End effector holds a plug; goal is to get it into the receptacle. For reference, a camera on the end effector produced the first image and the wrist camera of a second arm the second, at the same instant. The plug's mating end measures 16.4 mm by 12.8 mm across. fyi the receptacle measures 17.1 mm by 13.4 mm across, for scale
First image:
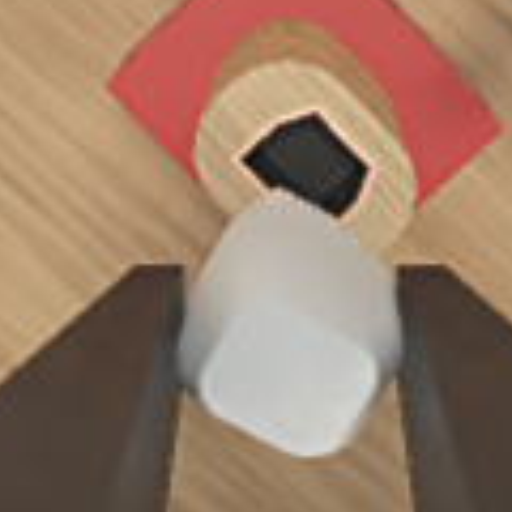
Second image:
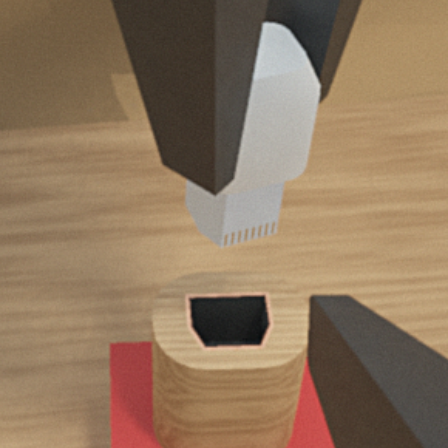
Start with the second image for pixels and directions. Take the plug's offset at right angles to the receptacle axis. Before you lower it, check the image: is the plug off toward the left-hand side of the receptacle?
Yes
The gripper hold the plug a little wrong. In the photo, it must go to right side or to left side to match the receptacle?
Right side
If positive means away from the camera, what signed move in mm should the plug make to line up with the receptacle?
-3.3 mm
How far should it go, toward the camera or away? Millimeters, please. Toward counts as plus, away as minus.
+3.3 mm
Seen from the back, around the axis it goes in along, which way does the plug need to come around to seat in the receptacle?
Clockwise
